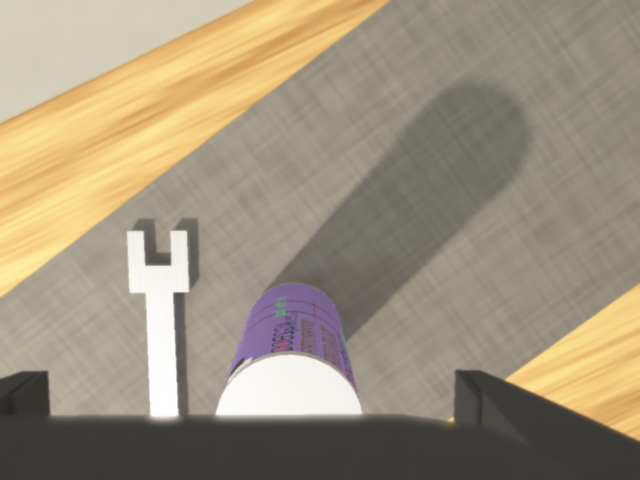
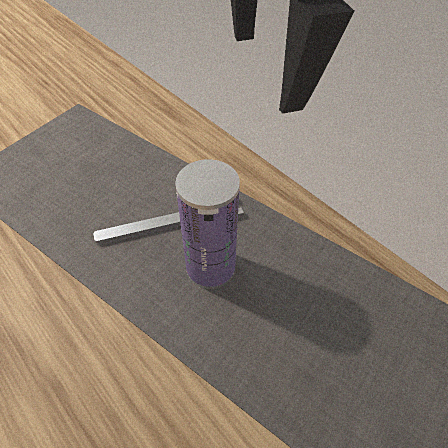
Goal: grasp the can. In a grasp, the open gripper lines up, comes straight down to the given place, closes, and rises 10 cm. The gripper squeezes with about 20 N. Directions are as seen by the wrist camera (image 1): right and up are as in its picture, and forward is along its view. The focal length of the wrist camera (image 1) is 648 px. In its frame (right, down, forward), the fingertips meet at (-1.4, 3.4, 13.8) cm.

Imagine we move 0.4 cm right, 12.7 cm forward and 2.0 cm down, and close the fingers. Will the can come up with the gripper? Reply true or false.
true
